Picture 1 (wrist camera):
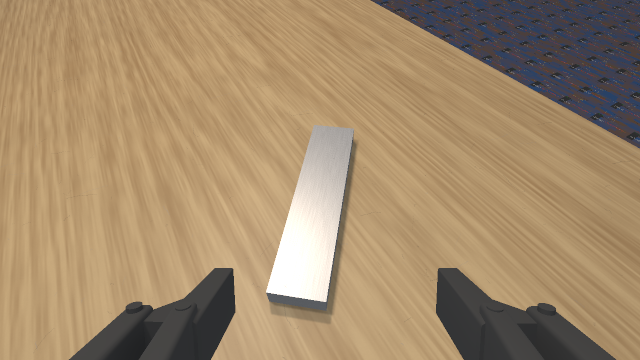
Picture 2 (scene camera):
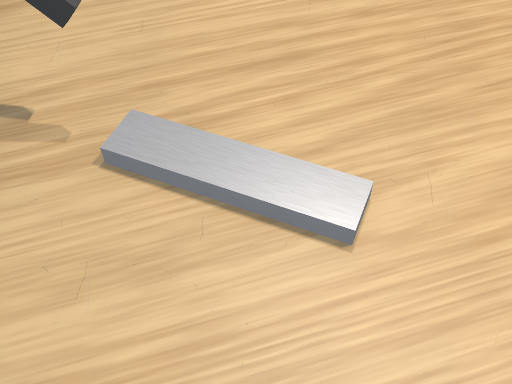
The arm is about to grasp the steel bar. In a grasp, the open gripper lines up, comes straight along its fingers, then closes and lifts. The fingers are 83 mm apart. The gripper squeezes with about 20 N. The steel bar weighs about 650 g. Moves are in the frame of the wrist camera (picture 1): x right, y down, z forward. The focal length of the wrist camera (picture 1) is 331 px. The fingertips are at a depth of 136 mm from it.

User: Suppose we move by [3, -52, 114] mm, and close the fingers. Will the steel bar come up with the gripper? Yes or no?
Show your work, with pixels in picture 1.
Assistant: Open fingertips: [276, 172] and [386, 171]
Their height above the table: 25 mm
Way in: clear.
Between the pads: nothing. They close 4 mm to the side of it.
Answer: No
